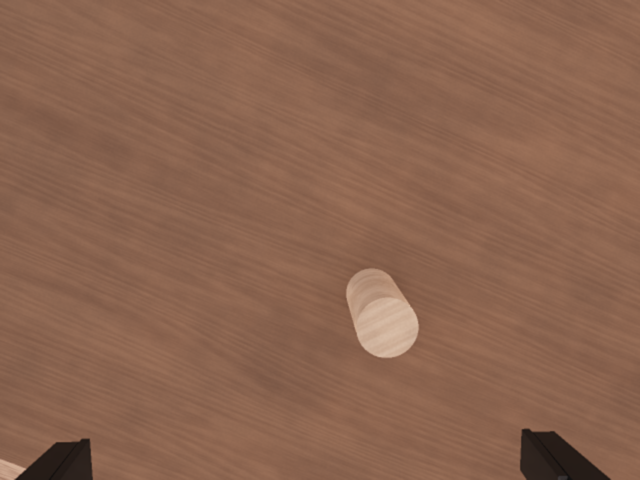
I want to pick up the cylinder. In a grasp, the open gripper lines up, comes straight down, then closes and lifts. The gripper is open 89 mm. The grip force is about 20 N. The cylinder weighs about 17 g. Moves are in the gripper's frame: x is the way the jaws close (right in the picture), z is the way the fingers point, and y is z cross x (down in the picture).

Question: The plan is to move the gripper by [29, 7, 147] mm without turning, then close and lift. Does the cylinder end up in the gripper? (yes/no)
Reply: yes

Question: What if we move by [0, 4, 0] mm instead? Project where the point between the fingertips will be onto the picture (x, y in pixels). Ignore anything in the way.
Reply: [308, 472]

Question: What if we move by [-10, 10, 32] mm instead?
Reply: [268, 427]
